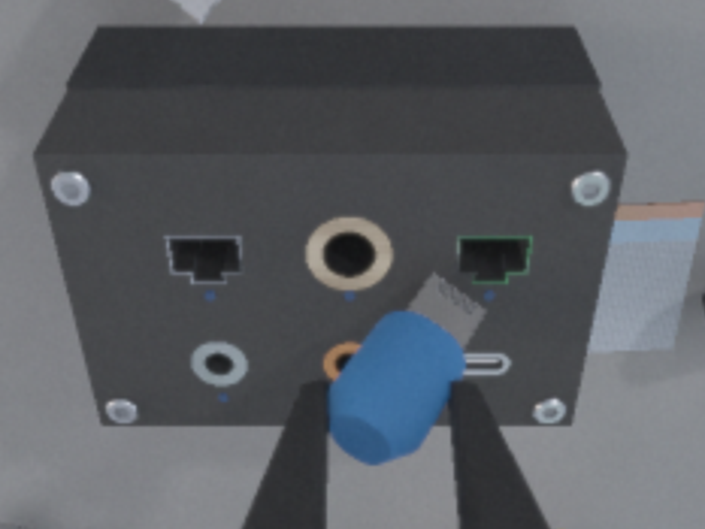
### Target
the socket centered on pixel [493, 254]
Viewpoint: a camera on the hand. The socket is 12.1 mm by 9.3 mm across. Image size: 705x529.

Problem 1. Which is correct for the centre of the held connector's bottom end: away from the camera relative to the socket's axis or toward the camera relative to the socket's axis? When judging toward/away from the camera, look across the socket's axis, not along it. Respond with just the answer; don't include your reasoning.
Away

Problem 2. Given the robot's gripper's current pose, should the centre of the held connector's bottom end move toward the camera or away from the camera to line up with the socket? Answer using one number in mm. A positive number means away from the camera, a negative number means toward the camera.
-6.1

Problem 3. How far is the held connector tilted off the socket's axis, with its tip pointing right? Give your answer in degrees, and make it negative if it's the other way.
24

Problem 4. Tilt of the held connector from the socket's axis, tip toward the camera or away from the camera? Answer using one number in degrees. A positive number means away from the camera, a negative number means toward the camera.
6

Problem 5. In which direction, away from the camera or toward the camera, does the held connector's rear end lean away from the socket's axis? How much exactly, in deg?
Toward, 6 degrees

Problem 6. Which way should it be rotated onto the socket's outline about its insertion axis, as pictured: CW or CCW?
CCW

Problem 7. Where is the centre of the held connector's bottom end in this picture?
[451, 302]

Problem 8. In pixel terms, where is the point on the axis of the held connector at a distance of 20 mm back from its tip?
[409, 366]

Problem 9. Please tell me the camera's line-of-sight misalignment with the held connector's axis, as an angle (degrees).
39 degrees

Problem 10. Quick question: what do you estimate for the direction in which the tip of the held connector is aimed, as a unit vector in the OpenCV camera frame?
[0.42, -0.61, 0.67]

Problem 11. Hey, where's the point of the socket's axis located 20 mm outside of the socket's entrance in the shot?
[506, 323]

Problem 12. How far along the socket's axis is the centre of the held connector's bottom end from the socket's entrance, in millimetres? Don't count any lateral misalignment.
3.5 mm

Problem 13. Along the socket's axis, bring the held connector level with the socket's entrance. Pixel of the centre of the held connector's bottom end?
[450, 291]
